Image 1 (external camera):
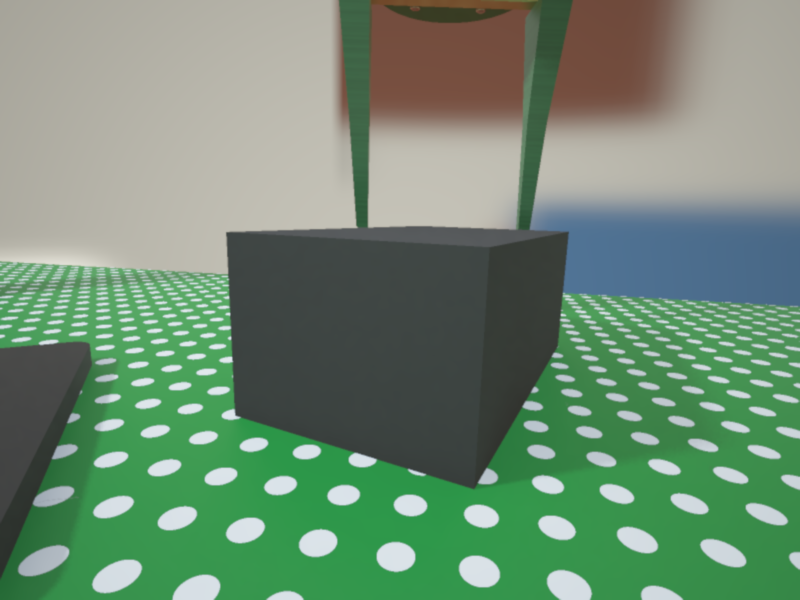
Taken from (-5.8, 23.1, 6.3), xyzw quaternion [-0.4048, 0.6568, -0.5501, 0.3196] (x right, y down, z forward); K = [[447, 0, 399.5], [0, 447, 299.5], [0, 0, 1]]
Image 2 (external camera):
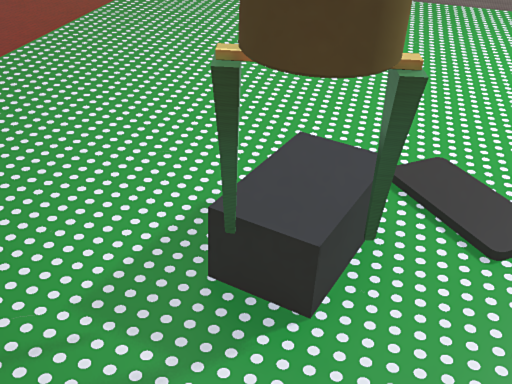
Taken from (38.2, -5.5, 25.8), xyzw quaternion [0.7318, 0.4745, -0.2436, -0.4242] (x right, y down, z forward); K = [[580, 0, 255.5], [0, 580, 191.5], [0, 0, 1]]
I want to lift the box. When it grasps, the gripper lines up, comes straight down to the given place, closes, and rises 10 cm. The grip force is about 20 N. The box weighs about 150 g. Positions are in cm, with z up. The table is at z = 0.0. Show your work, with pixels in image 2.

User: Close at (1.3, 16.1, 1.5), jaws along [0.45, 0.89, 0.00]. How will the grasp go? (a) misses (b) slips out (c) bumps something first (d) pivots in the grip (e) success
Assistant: Open fingertips: (239, 172) and (331, 177)
Their height above the table: 1.5 cm
Way in: clear.
The fingers overlap it by 4.1 cm from their tips.
They meet a corner or a slope.
That's too steep for friction to hold.
Answer: b
